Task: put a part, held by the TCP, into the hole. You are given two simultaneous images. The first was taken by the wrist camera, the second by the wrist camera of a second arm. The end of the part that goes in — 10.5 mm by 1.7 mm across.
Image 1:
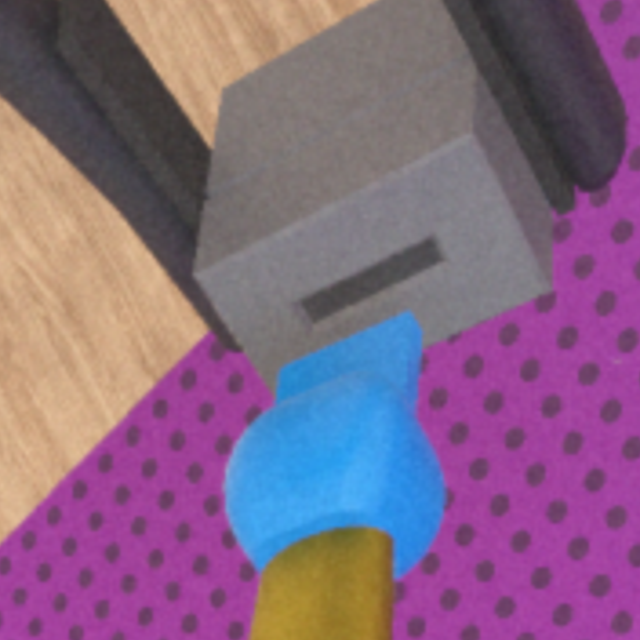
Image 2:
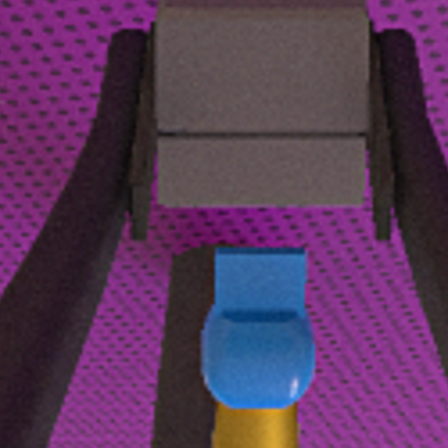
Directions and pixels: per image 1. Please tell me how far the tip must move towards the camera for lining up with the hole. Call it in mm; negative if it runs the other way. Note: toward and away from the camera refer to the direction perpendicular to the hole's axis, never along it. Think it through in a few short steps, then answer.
Image 1: tip at (350, 347), hole at (370, 286)
Image 2: tip at (260, 251), hole at (261, 178)
Let g be the gap along the axis, d the offset away from image 1's camera, and s the offset to the right in image 1
s ≈ -1.0 mm
In image 1 it looks 3.9 mm out along the axis: 0.59 g + 0.81 d = 3.9
In image 2 it looks 8.7 mm out along the axis: 0.88 g - 0.41 d - 0.26 s = 8.7
Solving: g = 8.8 mm, d = -1.6 mm
=> -1.6
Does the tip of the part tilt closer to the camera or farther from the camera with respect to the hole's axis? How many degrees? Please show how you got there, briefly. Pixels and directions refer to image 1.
If it were straight, the part would be seen about 38° from end-on
It's seen about 38° from end-on
Its back end leans 38 - 38 = 0°
=> 0 degrees
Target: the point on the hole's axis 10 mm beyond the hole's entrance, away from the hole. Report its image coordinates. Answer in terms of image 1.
(362, 379)
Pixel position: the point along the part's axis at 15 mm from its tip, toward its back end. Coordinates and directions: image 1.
(333, 498)
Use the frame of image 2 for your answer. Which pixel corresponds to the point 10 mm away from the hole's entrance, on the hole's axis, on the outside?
(260, 251)
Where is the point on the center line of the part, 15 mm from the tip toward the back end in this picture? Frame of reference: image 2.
(258, 353)
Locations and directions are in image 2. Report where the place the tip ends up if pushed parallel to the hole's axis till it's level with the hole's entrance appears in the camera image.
(261, 186)
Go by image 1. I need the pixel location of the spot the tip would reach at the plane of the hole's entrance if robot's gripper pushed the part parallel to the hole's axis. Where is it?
(358, 266)
